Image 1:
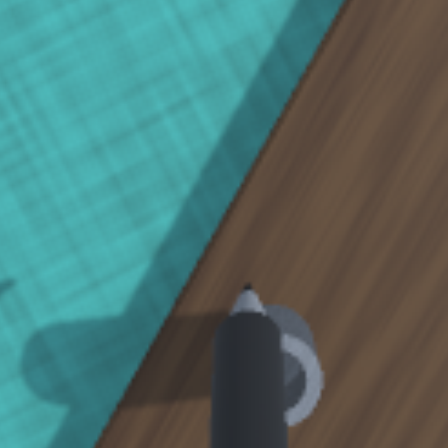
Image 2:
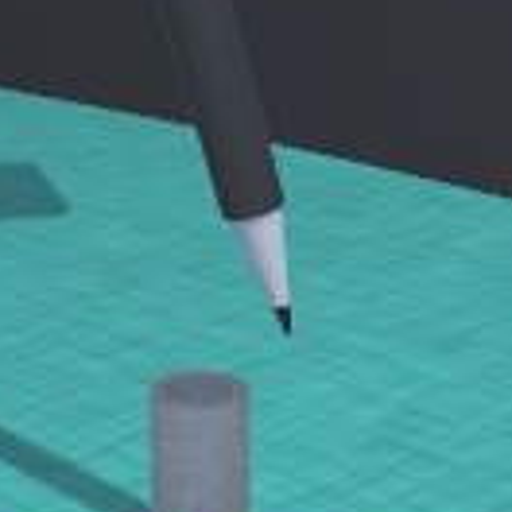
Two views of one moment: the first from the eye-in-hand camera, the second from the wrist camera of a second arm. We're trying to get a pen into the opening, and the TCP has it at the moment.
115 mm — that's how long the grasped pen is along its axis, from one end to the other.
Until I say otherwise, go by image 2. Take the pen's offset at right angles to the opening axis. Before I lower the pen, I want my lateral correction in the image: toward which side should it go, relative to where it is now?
The left.
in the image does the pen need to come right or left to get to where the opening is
left
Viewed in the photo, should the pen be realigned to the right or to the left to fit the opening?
Left
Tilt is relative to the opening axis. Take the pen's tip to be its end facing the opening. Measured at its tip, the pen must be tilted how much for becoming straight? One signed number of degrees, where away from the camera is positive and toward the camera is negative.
-5°
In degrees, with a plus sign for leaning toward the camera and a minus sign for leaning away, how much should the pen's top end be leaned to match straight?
-5°
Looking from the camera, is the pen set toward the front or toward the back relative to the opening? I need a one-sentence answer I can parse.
It is set toward the back.
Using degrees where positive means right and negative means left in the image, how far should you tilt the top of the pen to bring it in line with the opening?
15°
